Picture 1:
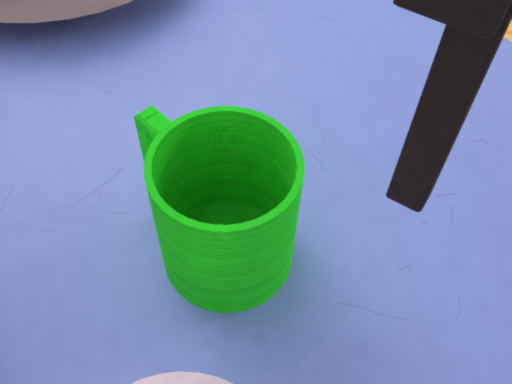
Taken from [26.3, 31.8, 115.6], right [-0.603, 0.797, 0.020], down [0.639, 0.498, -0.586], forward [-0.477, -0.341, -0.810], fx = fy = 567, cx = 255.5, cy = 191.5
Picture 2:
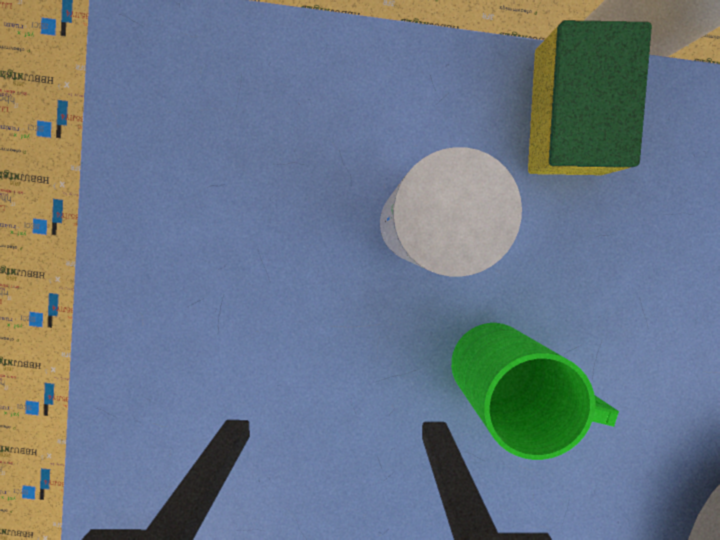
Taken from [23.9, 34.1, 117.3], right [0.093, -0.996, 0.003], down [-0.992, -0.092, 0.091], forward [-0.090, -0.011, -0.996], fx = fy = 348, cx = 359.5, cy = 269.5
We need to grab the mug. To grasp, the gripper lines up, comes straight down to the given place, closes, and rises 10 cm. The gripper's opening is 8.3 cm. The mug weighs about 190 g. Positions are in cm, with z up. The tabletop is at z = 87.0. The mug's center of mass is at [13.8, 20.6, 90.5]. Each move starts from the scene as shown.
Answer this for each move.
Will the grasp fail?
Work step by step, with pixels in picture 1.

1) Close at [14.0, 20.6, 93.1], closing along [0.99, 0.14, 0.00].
Open fingertips: [167, 251] and [256, 132]
Their height above the table: 6.1 cm
Way in: clear.
The fingers overlap it by 2.2 cm from their tips.
Width at the pads: 7.2 cm
Once gripped, the pads press on it head-on.
Weight: about 190 g
Center of mass: [218, 212], 0.1 cm horizontally from the middle of where it's gripped
The pads can hold that.
Answer: No

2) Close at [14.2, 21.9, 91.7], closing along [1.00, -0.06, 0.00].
Open fingertips: [174, 273] and [284, 168]
Their height above the table: 4.7 cm
Way in: clear.
The fingers overlap it by 3.5 cm from their tips.
Width at the pads: 7.1 cm
Once gripped, the pads press on it about 10° from head-on.
Weight: about 190 g
Center of mass: [218, 212], 1.3 cm horizontally from the middle of where it's gripped
The pads can hold that.
Answer: No
